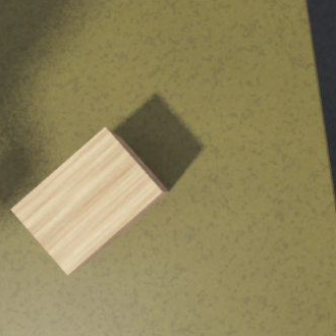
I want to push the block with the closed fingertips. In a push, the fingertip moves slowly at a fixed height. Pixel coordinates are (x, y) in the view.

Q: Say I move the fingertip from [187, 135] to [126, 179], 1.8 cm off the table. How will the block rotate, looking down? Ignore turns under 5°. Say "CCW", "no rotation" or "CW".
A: no rotation

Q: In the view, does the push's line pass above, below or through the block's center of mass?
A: Through it

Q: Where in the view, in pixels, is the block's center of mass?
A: [97, 199]
